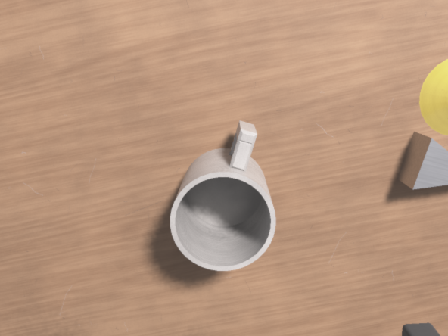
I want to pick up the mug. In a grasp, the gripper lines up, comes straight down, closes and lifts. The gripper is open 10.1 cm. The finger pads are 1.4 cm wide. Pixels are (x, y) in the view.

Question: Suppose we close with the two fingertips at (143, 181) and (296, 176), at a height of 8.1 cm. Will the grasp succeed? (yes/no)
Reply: no
